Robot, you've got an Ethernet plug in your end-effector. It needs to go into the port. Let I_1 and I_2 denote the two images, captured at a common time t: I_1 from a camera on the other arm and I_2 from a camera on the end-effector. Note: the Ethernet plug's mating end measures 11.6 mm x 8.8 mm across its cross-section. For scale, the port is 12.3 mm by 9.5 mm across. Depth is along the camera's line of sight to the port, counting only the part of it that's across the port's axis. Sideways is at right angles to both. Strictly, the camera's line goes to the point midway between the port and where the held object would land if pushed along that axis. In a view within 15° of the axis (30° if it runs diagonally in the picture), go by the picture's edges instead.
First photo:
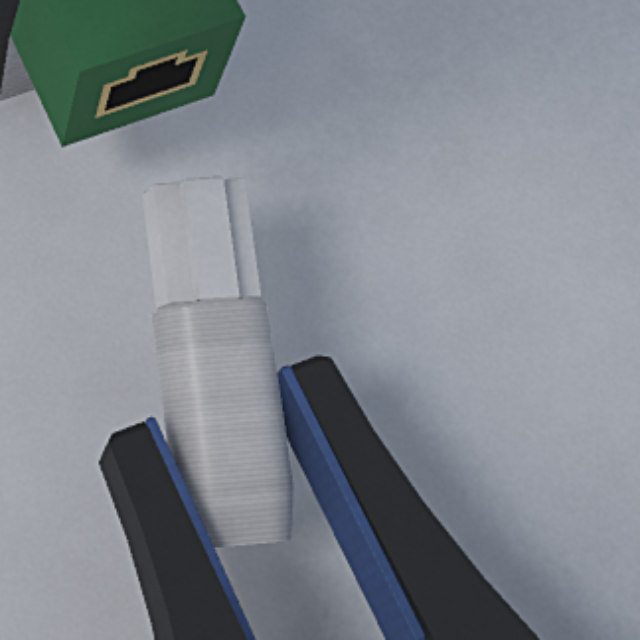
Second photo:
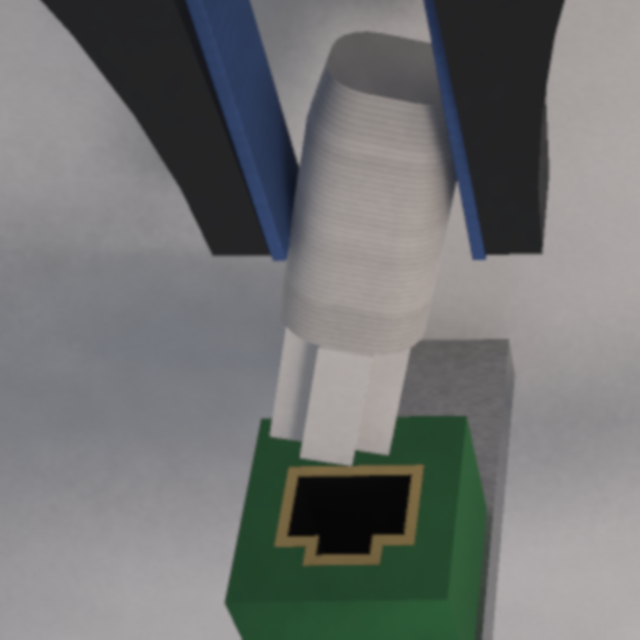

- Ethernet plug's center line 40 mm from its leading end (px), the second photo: [392, 98]
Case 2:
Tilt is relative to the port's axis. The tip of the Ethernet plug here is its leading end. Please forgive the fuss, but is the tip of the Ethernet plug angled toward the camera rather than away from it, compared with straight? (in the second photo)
Yes
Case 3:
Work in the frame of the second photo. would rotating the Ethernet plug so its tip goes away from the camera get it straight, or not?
yes
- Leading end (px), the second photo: [334, 423]
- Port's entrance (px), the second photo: [350, 505]
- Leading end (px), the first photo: [192, 185]
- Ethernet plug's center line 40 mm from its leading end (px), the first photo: [235, 514]
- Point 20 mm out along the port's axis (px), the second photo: [315, 401]
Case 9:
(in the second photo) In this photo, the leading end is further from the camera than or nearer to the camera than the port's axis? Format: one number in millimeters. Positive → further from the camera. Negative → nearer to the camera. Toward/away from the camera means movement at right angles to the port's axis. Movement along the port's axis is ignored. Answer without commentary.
+1
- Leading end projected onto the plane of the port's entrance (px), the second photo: [358, 497]
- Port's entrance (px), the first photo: [150, 84]
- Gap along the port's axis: 14 mm
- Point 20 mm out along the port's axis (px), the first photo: [218, 218]
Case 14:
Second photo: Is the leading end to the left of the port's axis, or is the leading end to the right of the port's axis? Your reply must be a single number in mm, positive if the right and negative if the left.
+1
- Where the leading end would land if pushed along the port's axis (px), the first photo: [144, 89]
